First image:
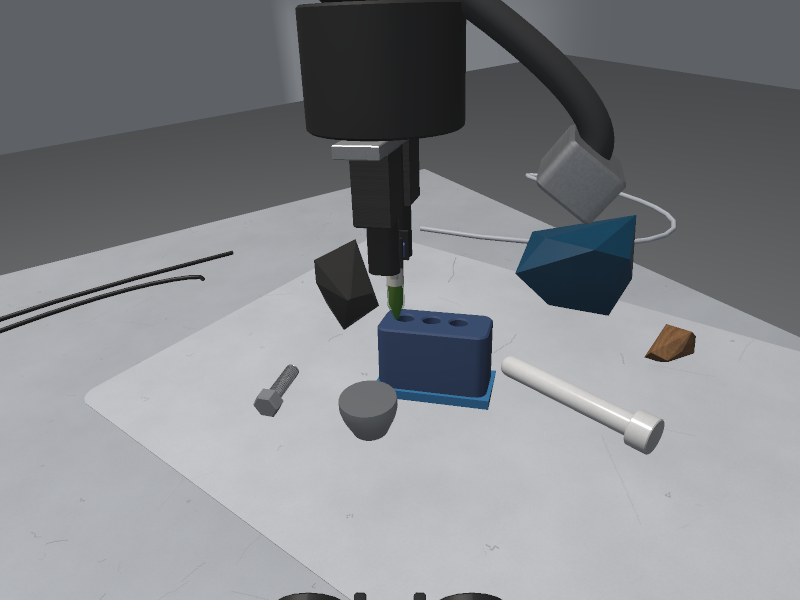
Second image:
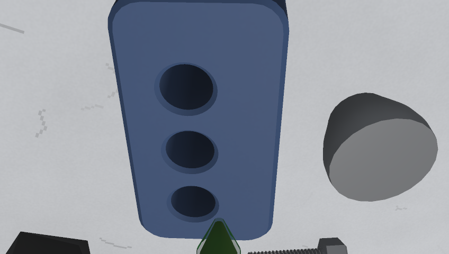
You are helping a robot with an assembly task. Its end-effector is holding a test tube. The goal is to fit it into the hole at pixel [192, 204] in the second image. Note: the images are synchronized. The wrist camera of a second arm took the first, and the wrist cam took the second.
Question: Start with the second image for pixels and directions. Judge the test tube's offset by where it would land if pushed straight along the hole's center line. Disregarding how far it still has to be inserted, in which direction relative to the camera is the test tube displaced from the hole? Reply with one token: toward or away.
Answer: away
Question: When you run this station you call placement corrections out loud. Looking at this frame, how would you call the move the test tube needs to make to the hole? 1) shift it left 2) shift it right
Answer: 1
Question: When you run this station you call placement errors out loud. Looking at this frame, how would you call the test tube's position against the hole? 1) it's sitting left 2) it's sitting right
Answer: 2
